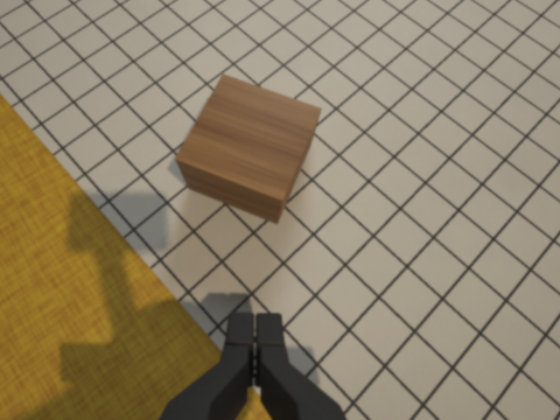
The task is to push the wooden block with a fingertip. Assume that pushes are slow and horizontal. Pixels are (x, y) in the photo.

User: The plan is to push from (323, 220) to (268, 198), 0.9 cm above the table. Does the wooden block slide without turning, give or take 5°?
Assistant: No
